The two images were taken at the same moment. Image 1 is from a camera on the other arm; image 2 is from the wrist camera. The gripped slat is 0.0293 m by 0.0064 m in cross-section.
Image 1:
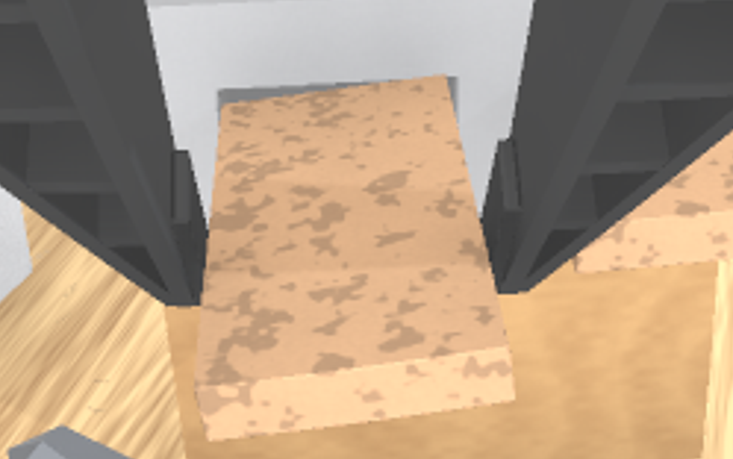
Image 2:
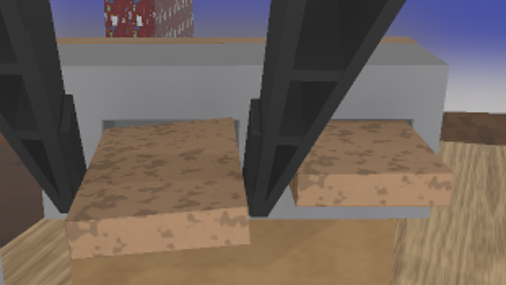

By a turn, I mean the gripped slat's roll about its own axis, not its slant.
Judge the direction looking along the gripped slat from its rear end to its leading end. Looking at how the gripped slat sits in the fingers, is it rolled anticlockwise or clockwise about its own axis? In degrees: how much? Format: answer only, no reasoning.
6° anticlockwise
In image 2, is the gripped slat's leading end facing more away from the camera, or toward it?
away
